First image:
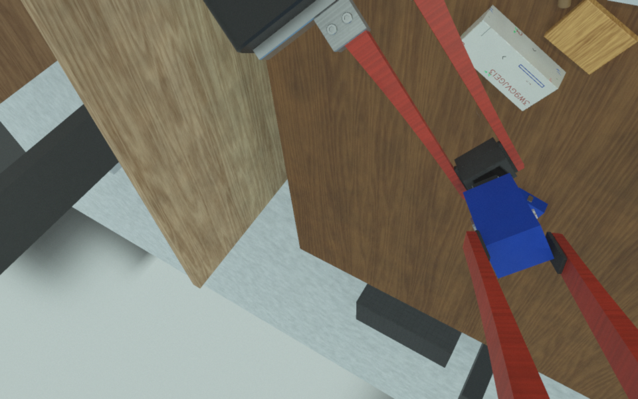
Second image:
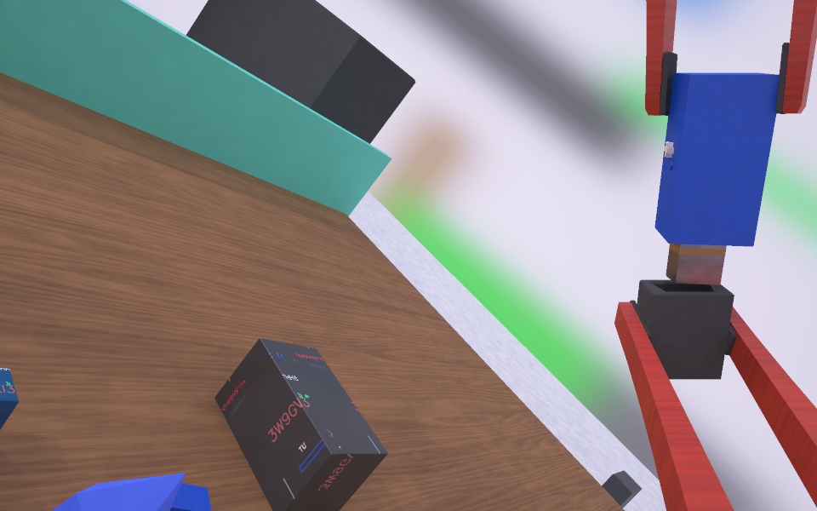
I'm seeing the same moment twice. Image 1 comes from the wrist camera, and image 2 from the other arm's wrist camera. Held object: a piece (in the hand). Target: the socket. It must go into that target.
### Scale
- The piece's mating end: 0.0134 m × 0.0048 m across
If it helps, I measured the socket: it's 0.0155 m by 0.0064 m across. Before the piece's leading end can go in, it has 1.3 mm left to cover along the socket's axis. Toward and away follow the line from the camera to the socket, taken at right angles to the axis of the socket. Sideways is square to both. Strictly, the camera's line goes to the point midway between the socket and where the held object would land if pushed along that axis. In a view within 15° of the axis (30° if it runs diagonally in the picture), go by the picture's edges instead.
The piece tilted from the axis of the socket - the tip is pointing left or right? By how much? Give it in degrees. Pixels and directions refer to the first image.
0°
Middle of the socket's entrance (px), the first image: (490, 179)
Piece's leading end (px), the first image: (486, 183)
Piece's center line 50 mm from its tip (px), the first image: (517, 250)
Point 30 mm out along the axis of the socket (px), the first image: (508, 215)
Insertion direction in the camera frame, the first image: [0.08, -0.48, 0.87]
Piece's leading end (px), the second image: (695, 281)
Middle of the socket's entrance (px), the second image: (685, 286)
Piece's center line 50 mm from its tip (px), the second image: (724, 78)
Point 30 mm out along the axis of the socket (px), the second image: (701, 170)
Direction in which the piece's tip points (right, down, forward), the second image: [0.00, 0.95, 0.31]
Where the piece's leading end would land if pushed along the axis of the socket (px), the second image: (694, 286)
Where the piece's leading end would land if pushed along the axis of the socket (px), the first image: (485, 182)
